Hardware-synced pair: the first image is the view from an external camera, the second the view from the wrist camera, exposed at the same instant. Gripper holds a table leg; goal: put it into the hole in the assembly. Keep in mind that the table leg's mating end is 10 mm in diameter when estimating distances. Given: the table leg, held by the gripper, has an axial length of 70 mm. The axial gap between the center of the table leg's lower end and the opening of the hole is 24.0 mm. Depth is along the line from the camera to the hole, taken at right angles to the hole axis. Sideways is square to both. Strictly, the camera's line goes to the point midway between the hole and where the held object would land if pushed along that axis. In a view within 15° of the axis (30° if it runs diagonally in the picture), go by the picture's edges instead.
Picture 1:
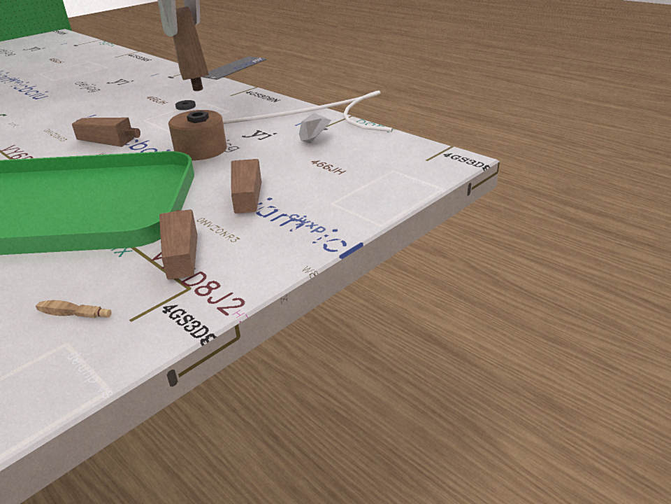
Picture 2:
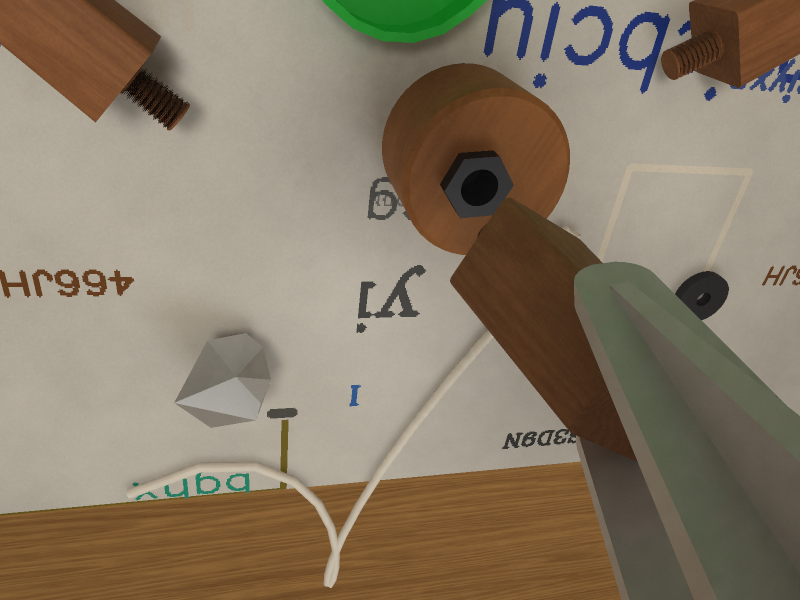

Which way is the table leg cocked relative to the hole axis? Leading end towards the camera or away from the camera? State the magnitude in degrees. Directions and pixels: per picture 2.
away, 5°
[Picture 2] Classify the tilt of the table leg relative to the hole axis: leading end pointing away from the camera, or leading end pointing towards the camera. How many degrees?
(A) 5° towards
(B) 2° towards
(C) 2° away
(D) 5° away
D
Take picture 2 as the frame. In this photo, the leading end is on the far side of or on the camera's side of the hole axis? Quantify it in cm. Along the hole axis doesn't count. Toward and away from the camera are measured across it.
far side, 0.01 cm
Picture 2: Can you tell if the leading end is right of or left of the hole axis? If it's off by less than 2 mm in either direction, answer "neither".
left
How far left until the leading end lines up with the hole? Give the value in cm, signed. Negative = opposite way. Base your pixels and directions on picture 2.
-0.50
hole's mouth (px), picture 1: (197, 114)
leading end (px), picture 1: (198, 89)
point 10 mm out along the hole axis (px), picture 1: (195, 104)
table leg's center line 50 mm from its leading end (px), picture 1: (184, 34)
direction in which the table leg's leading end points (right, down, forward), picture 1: [0.08, 0.77, 0.63]
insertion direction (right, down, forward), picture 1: [0.04, 0.83, 0.56]
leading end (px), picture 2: (494, 237)
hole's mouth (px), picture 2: (479, 188)
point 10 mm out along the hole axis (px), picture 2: (491, 202)
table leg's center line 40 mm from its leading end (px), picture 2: (560, 312)
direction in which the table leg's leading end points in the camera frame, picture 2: [-0.19, -0.46, 0.87]
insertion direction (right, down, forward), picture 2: [-0.22, -0.54, 0.81]
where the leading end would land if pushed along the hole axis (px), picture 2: (466, 199)
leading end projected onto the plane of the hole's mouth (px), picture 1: (202, 114)
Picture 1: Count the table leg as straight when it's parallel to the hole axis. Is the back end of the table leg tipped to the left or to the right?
left
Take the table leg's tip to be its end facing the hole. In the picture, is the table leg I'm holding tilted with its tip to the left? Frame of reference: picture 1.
No
